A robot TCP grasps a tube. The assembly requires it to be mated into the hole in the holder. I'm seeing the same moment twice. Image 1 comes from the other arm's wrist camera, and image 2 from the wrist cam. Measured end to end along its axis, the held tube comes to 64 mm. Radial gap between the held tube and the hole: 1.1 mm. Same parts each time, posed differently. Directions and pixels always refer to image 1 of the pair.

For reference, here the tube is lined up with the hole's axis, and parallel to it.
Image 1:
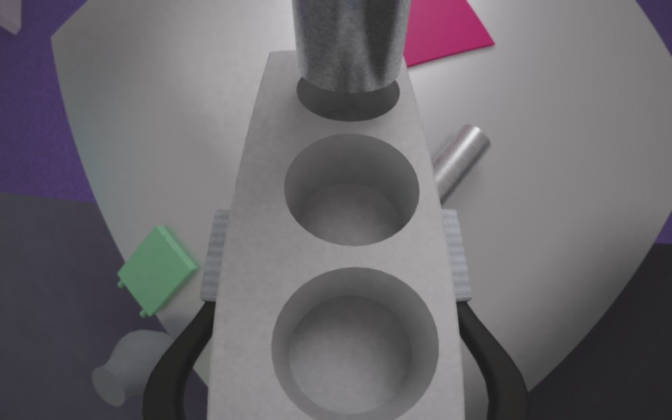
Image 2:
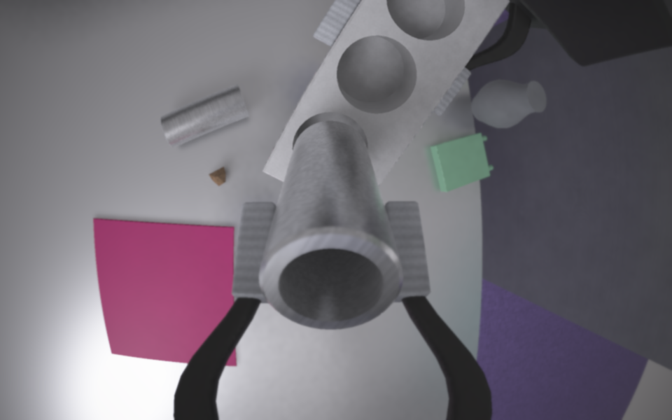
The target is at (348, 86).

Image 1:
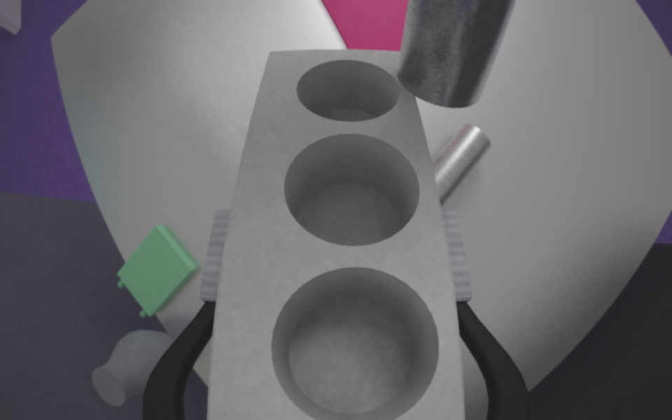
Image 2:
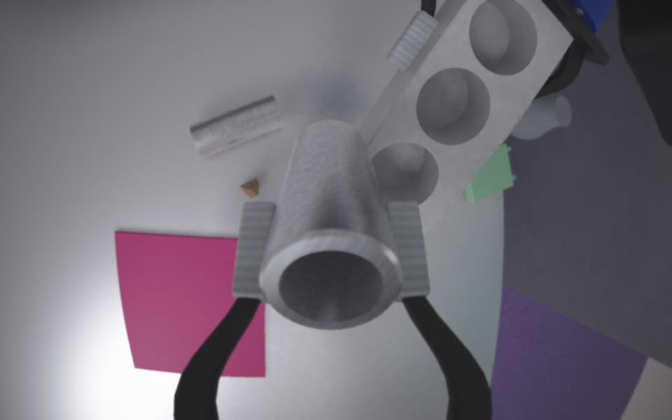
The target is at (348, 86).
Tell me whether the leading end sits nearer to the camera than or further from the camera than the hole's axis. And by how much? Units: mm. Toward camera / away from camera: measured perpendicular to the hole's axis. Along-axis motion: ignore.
Further, 12 mm
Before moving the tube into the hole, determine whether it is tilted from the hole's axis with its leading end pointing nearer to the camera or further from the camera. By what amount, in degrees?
0°
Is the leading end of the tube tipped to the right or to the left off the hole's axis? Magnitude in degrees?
0°
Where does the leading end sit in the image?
(440, 79)
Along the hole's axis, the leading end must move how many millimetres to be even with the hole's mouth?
0 mm

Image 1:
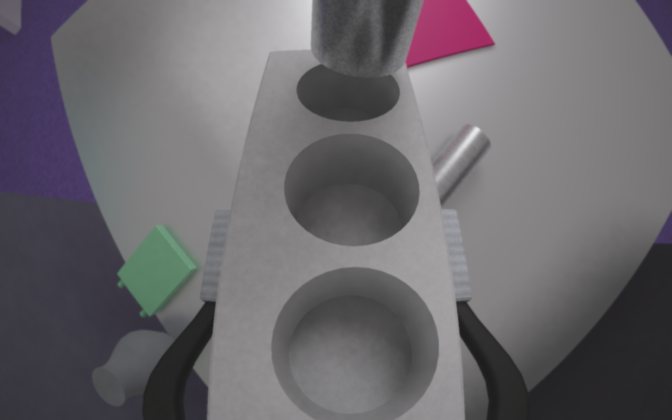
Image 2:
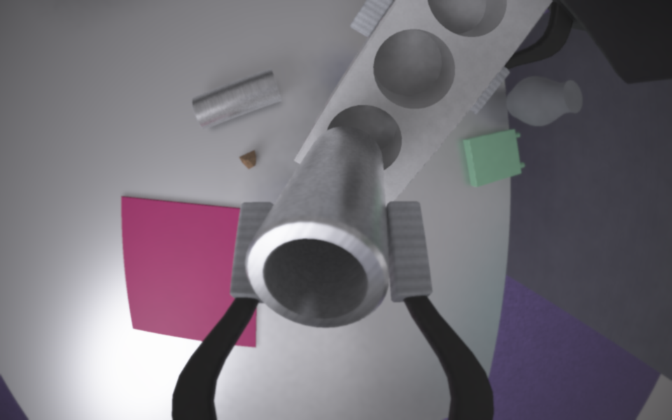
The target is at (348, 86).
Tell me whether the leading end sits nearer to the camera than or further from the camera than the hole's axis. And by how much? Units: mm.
Further, 8 mm
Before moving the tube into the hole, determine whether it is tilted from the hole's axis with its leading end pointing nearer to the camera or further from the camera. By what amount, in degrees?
Further, 4°
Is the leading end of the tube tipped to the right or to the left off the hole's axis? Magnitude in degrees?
Left, 5°
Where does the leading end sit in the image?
(358, 47)
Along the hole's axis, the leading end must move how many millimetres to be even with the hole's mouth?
9 mm

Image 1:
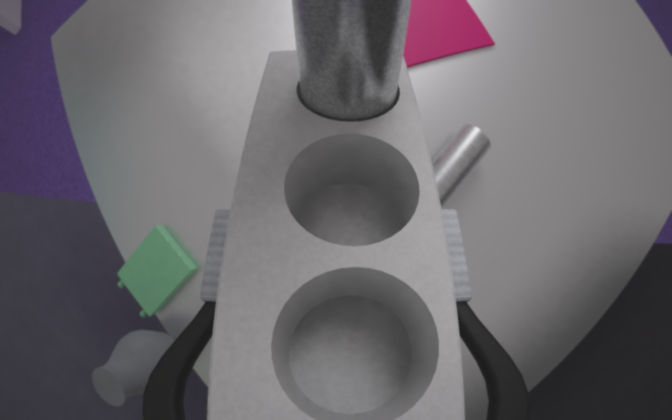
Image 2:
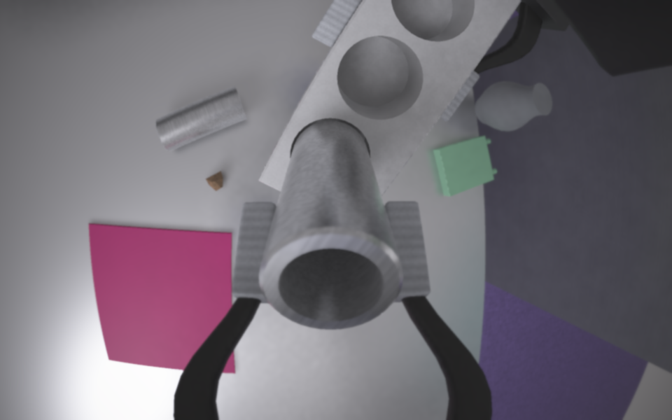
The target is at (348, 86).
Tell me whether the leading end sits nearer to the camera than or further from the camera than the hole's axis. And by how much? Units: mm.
0 mm
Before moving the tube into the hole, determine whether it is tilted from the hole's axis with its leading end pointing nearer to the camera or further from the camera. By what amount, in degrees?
0°
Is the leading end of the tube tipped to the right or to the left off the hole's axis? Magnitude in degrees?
0°
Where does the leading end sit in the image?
(348, 86)
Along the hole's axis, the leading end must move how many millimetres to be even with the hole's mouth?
0 mm

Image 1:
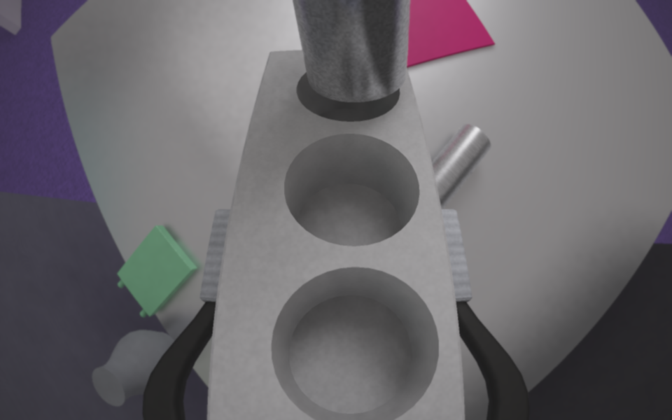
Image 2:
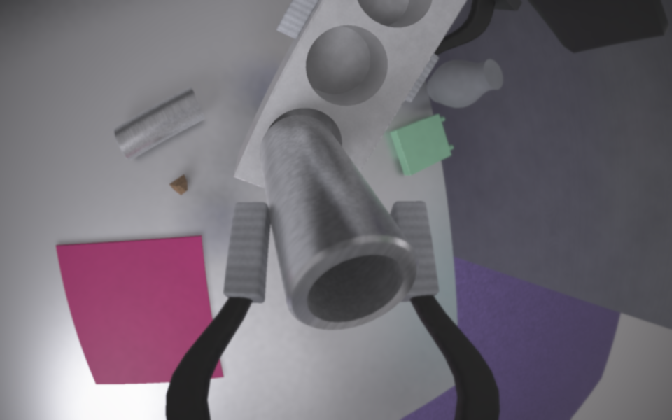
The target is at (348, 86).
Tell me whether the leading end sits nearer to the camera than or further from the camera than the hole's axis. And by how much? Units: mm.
Further, 1 mm
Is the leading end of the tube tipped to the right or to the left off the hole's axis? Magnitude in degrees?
Right, 5°
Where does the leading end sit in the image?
(356, 71)
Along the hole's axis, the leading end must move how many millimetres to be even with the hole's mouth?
5 mm
